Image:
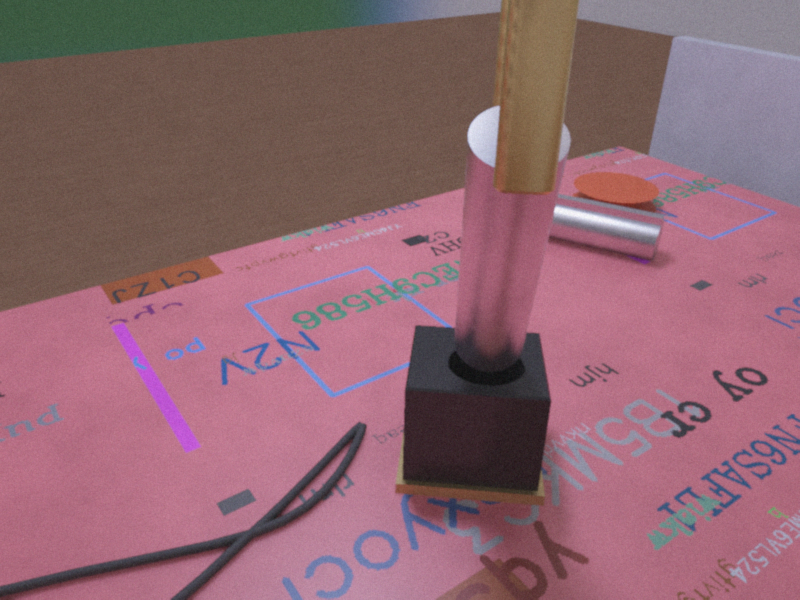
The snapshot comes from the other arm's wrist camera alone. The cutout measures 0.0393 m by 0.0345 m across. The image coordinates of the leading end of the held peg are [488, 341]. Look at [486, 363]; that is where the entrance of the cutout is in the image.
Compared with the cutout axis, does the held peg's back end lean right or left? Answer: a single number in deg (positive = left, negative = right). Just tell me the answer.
-2

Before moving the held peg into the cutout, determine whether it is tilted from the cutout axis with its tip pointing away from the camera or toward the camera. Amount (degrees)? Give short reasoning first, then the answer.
If it were straight, the held peg would be seen about 60° from end-on
It's seen about 32° from end-on
Its back end leans 60 - 32 = 28° toward the camera, so its tip points away from the camera
=> 28° away

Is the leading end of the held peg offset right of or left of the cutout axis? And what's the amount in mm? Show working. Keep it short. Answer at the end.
Tip at [488, 341], cutout at [486, 363]
Gap along the axis ≈ 12.8 mm
Pushed straight in, it lands at [486, 366]
Its miss has a component of 0.5 px right
Scale that way ≈ 2.24 px/mm
Offset = 0.5 / 2.24 = 0.2 mm
=> 0.2 mm right

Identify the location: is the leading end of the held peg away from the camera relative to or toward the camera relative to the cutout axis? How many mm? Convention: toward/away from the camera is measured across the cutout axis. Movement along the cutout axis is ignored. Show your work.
Tip at [488, 341], cutout at [486, 363]
Gap along the axis ≈ 12.8 mm
Pushed straight in, it lands at [486, 366]
Its miss has a component of 2.5 px toward the camera
Scale that way ≈ 1.19 px/mm
Offset = 2.5 / 1.19 = 2.1 mm
=> 2.1 mm toward

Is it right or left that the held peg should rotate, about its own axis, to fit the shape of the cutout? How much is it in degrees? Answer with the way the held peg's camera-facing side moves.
0°
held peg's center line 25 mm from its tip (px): [493, 309]
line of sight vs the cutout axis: 58°
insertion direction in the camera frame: [-0.02, 0.89, 0.46]
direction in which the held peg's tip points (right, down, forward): [0.03, 0.57, 0.82]
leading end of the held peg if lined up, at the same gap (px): [488, 339]
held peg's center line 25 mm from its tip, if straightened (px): [493, 290]
